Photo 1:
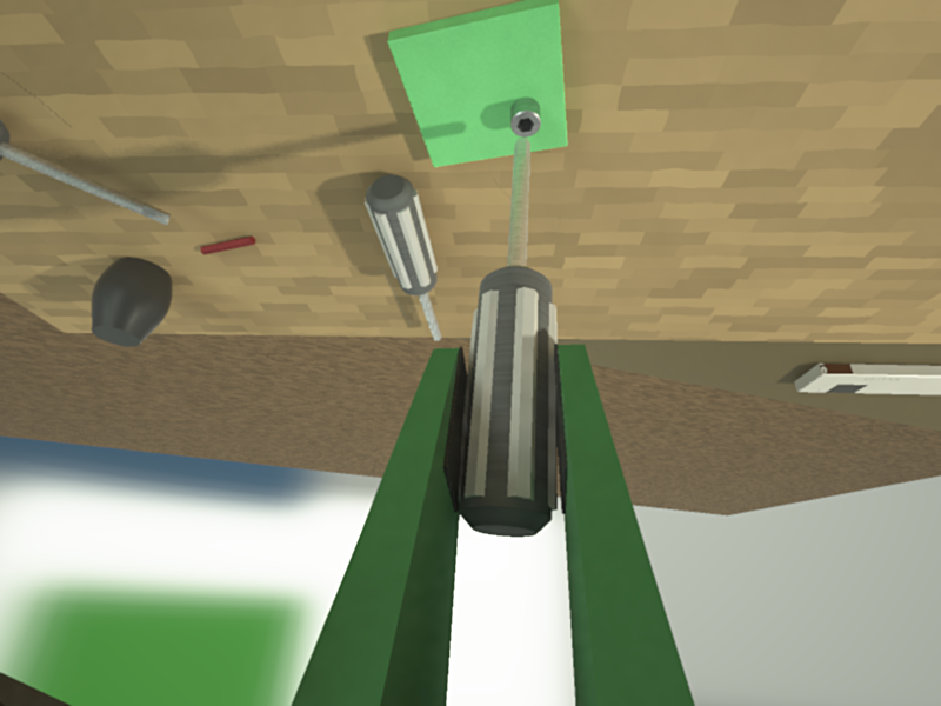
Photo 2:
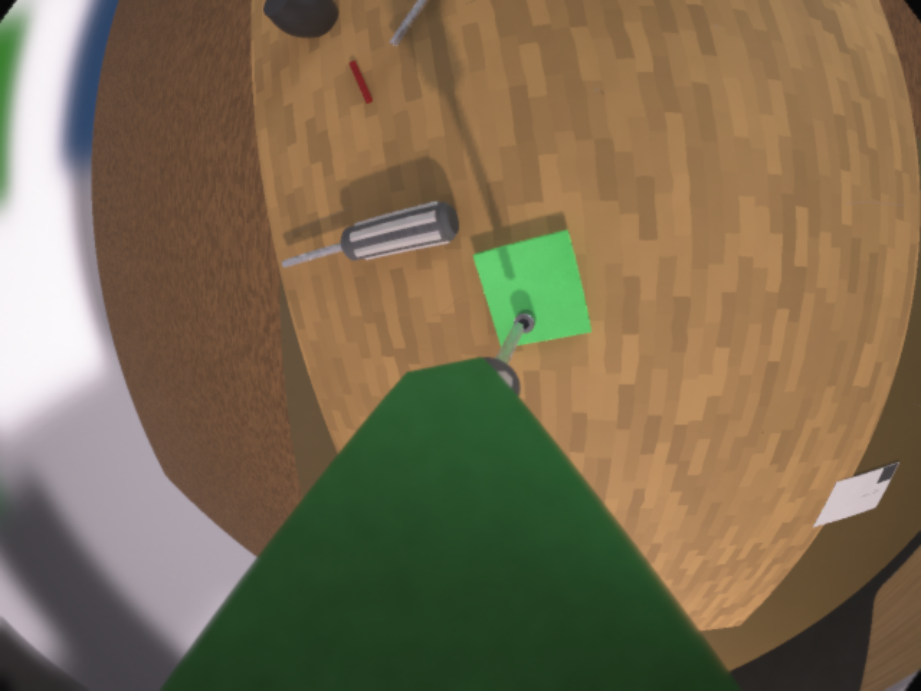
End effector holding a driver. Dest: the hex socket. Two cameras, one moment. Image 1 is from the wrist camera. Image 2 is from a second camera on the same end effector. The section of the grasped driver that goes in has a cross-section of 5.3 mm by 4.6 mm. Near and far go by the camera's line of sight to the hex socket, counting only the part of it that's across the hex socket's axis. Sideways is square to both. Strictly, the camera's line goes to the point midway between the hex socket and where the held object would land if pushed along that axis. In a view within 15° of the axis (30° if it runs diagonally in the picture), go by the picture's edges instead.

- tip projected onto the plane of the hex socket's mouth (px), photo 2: x=521, y=322

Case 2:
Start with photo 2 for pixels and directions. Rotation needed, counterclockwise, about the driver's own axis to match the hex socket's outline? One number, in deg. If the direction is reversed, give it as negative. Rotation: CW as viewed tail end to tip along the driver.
6
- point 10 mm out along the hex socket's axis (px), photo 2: x=520, y=331
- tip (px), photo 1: x=522, y=143
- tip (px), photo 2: x=518, y=327

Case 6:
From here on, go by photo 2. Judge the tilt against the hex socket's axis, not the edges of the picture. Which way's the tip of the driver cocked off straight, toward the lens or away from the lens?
Away

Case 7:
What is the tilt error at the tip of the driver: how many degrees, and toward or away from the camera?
3° away from the camera
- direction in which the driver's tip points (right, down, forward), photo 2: [0.30, -0.35, 0.89]
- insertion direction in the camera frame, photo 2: [0.32, -0.39, 0.86]

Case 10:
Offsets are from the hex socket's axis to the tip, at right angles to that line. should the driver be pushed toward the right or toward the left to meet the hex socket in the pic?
toward the right

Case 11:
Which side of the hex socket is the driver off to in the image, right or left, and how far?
Left, 1.6 mm
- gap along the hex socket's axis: 7.3 mm
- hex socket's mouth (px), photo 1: x=525, y=125
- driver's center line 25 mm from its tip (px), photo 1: x=520, y=197
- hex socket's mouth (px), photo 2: x=523, y=323
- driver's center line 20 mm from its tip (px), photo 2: x=511, y=341
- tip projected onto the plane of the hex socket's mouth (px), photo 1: x=522, y=128

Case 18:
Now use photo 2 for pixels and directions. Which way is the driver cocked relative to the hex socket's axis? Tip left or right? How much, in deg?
0°
